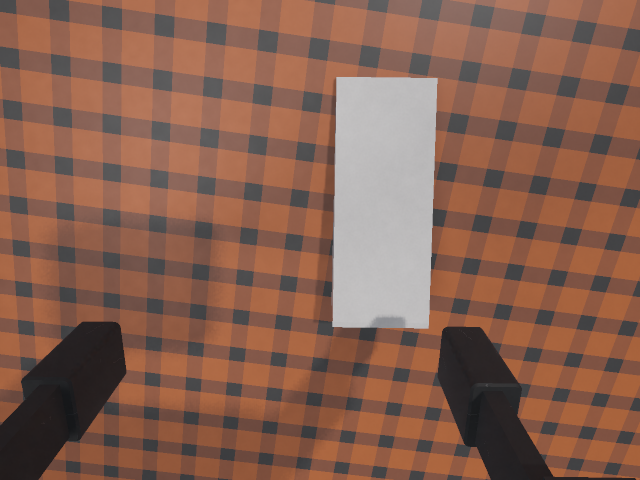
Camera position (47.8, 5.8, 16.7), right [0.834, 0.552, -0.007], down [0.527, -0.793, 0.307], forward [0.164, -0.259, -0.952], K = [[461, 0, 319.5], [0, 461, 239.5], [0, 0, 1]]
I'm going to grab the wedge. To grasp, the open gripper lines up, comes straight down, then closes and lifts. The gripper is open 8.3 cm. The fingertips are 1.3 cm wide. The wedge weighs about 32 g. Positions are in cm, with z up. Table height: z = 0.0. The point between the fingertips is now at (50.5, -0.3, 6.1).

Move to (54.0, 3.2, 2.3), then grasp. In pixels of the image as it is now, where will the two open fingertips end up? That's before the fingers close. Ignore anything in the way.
(310, 264) and (558, 268)

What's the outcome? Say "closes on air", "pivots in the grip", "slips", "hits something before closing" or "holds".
closes on air

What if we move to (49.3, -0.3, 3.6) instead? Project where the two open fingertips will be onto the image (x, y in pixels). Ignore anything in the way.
(124, 288) and (390, 292)
